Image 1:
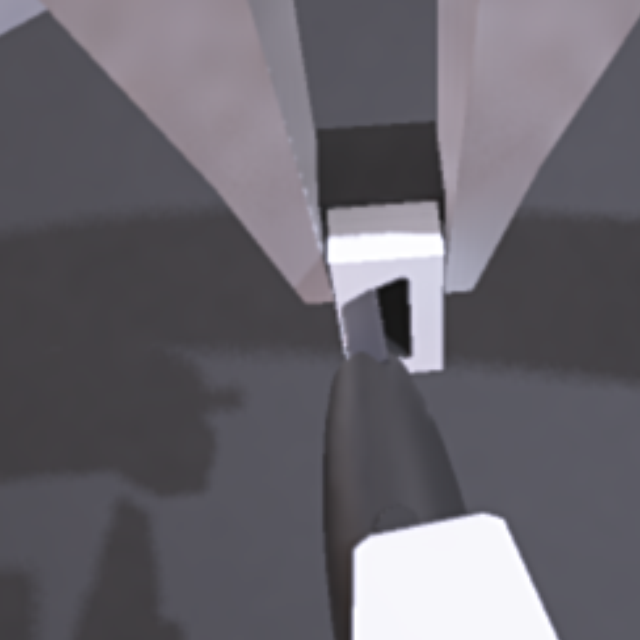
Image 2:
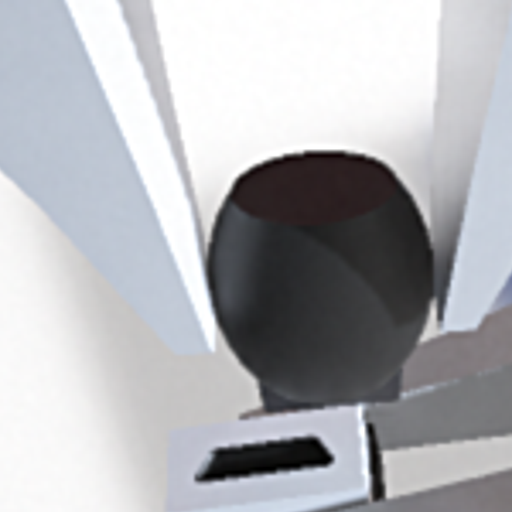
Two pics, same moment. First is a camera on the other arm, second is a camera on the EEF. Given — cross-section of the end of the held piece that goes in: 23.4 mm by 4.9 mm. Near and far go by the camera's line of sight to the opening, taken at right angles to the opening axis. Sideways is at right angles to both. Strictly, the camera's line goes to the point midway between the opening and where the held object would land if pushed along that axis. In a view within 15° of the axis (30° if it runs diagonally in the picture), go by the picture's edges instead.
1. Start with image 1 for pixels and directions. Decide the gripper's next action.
Tilt the held piece's tail end 5 degrees left and 7 degrees to the far side, pivoting on its tip. Move the held piece 4.4 mm right and 14.2 mm to the far side. Then guide it straight in.
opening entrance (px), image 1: [391, 321]
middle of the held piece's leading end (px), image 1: [363, 341]
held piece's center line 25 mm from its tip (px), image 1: [392, 505]
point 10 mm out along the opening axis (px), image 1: [395, 376]
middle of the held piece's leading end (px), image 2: [331, 395]
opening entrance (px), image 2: [264, 458]
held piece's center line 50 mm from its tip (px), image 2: [318, 237]
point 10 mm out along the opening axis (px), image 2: [252, 432]
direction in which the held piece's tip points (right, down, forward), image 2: [-0.01, 0.51, 0.86]
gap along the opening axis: 11.8 mm
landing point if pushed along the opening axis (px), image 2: [342, 426]
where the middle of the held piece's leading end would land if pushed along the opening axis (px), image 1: [360, 273]
